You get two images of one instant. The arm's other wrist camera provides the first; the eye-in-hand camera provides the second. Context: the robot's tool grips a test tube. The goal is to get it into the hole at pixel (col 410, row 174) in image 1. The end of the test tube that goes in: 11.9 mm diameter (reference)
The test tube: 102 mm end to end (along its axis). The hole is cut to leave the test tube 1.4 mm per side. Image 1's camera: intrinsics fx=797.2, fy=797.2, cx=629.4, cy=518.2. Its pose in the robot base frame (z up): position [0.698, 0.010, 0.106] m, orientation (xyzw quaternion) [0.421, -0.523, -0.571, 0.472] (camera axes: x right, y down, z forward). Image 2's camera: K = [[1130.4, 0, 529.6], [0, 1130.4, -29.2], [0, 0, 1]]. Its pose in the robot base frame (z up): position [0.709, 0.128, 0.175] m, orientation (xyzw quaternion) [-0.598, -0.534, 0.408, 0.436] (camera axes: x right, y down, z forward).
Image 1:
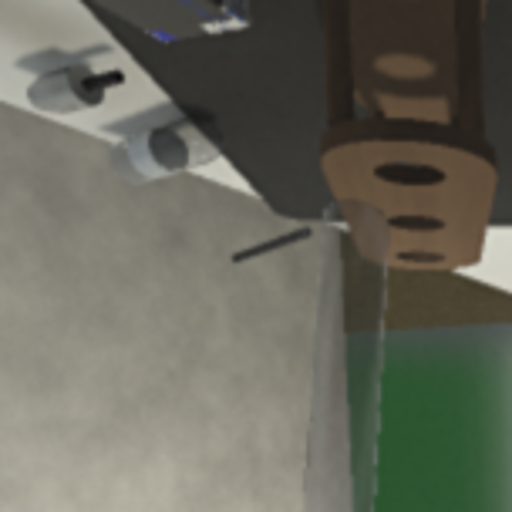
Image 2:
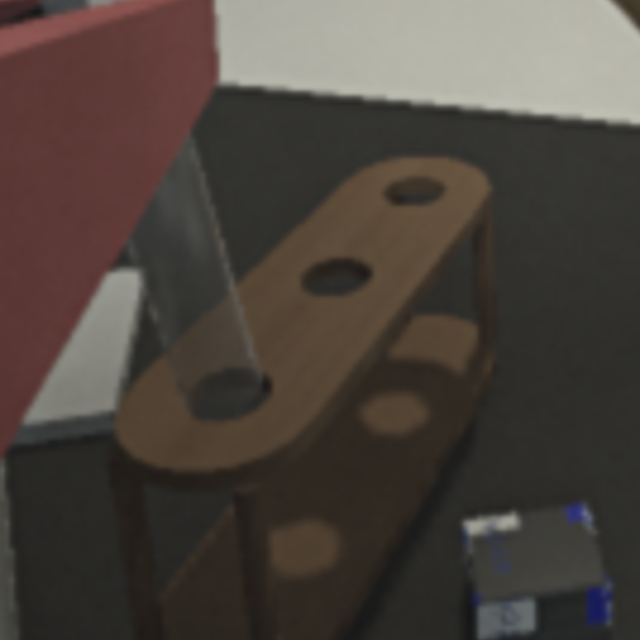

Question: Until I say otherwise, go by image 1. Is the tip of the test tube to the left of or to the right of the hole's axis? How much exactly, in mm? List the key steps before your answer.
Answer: Tip at (357, 215), hole at (410, 174)
Gap along the axis ≈ 12.5 mm
Pushed straight in, it lands at (354, 147)
Its miss has a component of 55.0 px to the left
Scale that way ≈ 5.26 px/mm
Offset = 55.0 / 5.26 = 10.5 mm
Answer: 10.5 mm left
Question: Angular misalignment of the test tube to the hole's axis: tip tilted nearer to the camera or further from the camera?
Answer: further
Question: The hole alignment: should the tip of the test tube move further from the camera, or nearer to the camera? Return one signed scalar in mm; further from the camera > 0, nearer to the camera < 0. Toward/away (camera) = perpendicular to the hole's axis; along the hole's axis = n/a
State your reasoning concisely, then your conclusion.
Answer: Image 1: tip at (357, 215), hole at (410, 174)
Image 2: tip at (223, 392), hole at (229, 393)
Let g be the gap along the axis, d the offset away from image 1's camera, and s the offset to the right in image 1
s ≈ -10.5 mm
In image 1 it looks 7.8 mm out along the axis: 0.95 g + 0.3 d + 0.01 s = 7.8
In image 2 it looks -0.9 mm across the axis (right is positive): 0.65 d - 0.76 s = -0.9
Solving: g = 12.6 mm, d = -13.7 mm
Answer: 13.7
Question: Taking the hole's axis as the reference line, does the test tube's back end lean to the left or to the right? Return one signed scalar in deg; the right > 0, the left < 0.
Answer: -5
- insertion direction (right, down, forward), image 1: [-0.01, -1.00, -0.10]
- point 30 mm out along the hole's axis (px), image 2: (211, 239)
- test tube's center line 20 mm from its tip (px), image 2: (196, 307)
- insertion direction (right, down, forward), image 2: [0.02, 0.96, 0.29]
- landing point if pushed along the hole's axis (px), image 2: (231, 459)
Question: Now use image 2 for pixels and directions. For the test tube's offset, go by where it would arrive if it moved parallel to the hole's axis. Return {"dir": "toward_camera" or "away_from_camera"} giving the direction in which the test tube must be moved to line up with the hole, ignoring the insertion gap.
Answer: {"dir": "away_from_camera"}
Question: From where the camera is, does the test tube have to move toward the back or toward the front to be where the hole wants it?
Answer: back
